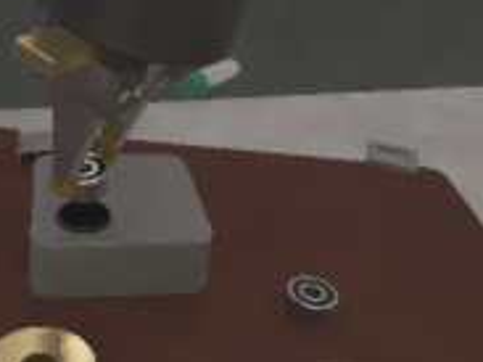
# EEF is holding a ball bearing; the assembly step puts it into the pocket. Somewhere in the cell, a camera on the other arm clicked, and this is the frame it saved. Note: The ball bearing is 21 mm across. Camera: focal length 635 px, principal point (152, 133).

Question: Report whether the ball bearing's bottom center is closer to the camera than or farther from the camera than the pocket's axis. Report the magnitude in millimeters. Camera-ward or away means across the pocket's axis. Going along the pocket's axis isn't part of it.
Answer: 0 mm
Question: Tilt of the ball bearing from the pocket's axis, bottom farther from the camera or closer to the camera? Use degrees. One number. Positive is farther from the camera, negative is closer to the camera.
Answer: 8
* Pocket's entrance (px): (84, 213)
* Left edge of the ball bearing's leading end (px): (60, 187)
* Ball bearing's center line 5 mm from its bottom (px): (84, 176)
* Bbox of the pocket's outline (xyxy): [59, 200, 109, 227]
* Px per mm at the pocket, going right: 2.4
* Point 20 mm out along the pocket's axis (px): (85, 171)
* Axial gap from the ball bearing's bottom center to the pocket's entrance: 13 mm
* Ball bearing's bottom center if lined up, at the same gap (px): (85, 186)
